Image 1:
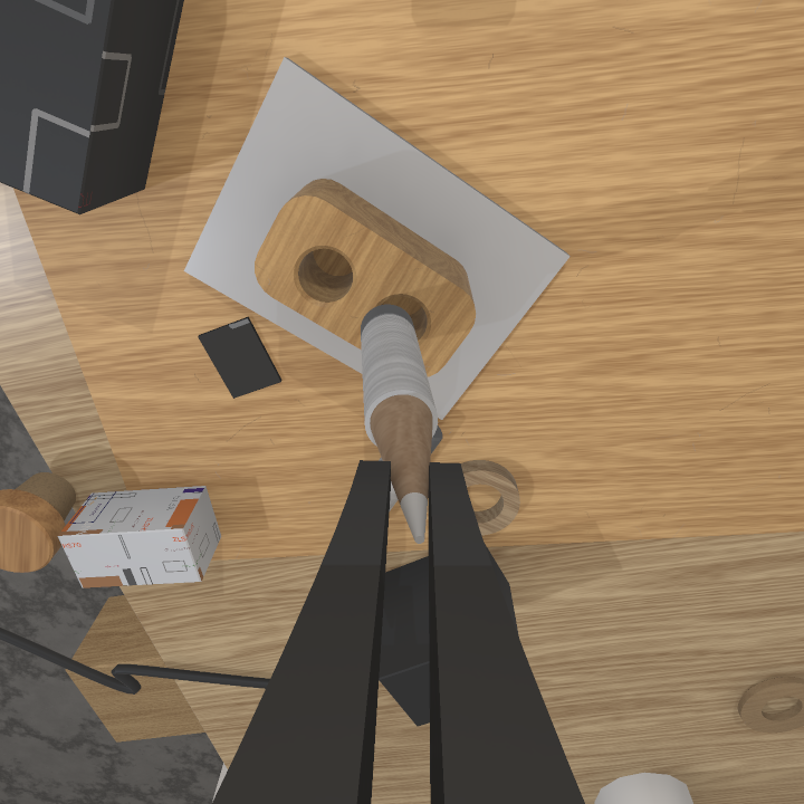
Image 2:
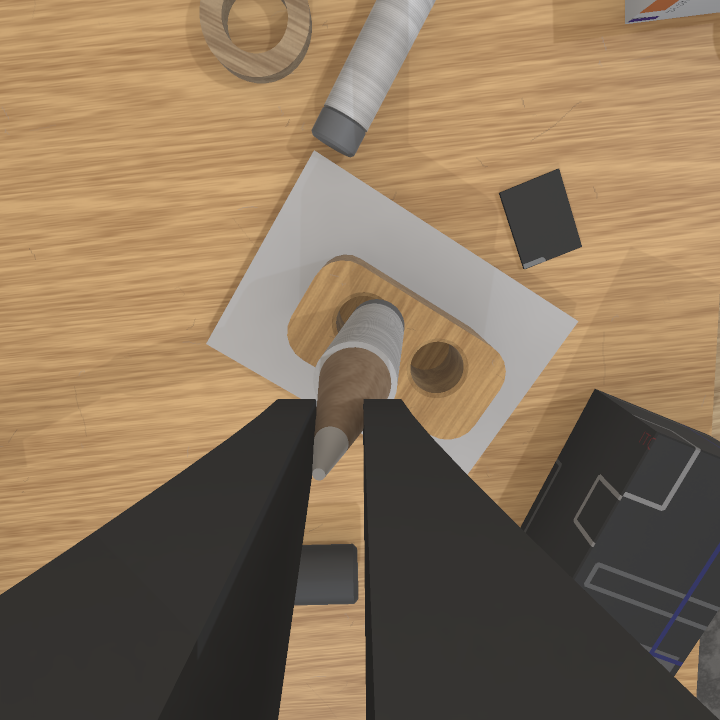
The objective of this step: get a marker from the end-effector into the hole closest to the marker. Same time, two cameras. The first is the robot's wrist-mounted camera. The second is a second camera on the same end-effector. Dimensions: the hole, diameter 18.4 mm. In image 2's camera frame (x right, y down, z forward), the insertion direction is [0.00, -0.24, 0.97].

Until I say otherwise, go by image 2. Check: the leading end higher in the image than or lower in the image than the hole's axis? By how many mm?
0.1 mm higher

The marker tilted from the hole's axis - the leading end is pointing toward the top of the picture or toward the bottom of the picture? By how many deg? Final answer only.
0.4 deg up

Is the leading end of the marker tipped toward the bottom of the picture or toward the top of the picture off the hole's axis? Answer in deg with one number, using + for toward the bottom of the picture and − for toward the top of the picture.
-0.4

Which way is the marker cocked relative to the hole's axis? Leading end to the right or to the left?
Right

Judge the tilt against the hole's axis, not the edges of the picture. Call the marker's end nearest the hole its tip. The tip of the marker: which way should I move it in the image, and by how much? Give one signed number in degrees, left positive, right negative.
6.0°
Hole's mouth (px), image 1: [400, 323]
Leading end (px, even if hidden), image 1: [387, 328]
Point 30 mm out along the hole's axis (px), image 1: [397, 359]
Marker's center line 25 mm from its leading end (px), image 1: [391, 358]
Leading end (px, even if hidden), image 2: [377, 326]
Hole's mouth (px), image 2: [363, 323]
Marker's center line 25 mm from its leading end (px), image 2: [370, 342]
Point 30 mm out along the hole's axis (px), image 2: [364, 342]
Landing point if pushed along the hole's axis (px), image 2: [376, 323]
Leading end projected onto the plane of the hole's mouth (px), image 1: [387, 323]

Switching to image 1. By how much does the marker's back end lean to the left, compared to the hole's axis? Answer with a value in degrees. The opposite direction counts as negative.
-5.9

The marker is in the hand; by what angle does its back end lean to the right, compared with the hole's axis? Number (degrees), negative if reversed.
5.9
